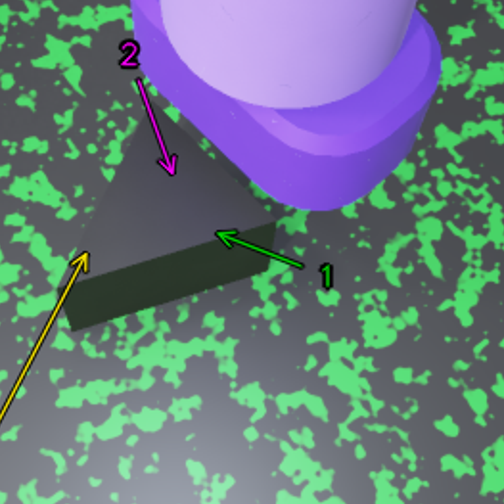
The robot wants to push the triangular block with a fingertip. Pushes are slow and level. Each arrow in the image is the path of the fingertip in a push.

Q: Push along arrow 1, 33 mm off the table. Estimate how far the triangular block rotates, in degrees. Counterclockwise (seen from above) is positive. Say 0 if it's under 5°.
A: 25
